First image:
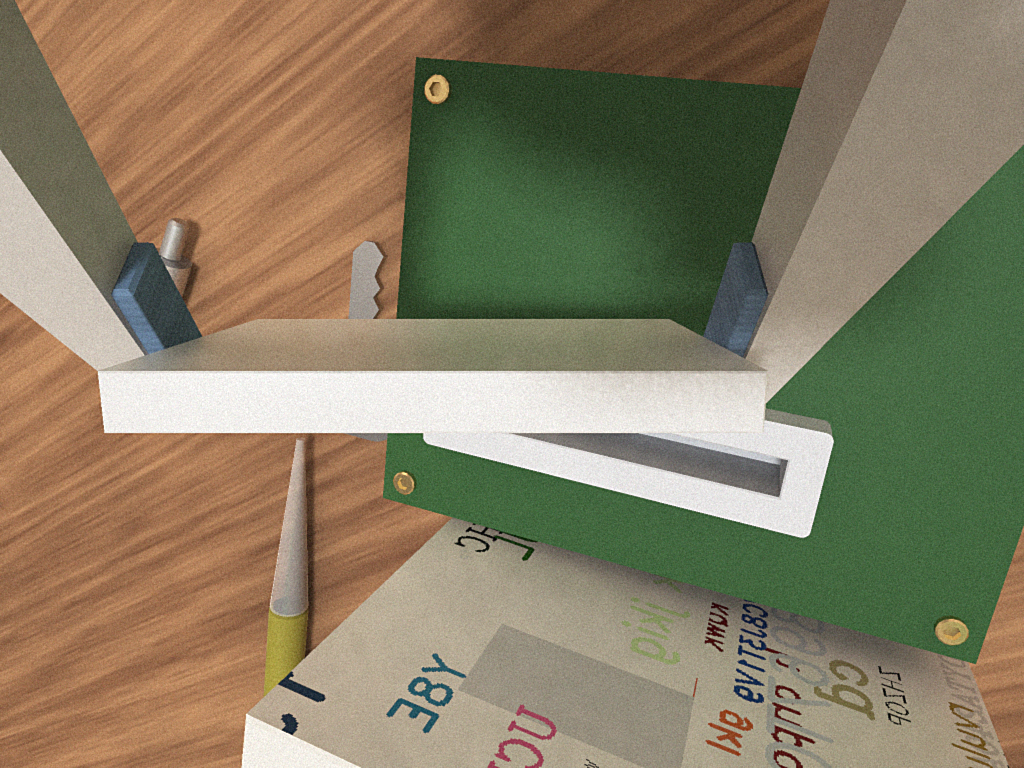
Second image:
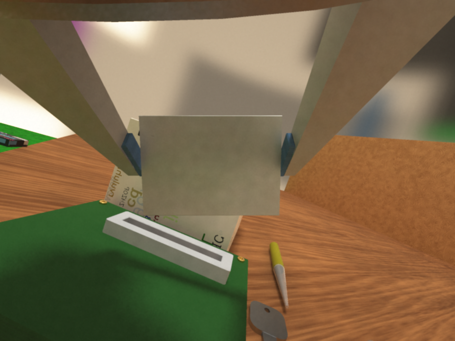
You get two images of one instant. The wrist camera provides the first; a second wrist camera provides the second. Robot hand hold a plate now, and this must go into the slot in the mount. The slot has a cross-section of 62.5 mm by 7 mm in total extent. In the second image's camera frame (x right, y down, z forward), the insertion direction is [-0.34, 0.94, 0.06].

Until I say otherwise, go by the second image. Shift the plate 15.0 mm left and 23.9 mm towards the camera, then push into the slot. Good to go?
No. That move goes the wrong way. Swing the plate's rear end 19.9 degrees right, pivoting on its leading end. Twist it 7.6 degrees clockwise, as seen from its rear end. Move the plate 15.0 mm left and 23.9 mm away from the camera. Then slide it straight in.
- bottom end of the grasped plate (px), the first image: [463, 338]
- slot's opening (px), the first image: [608, 439]
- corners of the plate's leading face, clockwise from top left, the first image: [258, 318], [668, 318], [666, 357], [261, 357]
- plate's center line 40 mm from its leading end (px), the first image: [437, 393]
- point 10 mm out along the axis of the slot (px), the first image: [595, 456]
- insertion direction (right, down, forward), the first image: [0.34, -0.23, 0.91]
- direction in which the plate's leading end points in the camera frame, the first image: [0.00, -0.19, 0.98]
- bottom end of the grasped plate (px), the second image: [211, 213]
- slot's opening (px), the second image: [172, 237]
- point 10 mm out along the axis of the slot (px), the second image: [178, 222]
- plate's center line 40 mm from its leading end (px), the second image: [211, 126]
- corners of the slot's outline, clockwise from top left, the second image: [122, 219], [129, 216], [222, 255], [220, 261]
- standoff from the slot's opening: 28.5 mm
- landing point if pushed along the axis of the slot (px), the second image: [192, 268]
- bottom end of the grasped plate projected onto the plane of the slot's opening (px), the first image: [524, 311]
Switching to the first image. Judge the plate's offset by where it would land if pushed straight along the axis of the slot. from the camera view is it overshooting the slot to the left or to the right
to the left
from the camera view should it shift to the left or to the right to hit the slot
to the right
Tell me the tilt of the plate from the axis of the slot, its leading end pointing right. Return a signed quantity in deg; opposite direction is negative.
-19.8
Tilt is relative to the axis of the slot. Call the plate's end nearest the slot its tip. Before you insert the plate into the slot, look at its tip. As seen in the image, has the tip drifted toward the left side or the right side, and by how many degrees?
The left side, 19.8 degrees
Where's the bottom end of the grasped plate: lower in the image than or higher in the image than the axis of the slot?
higher
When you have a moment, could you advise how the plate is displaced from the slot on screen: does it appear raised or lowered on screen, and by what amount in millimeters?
Raised, 22.9 mm
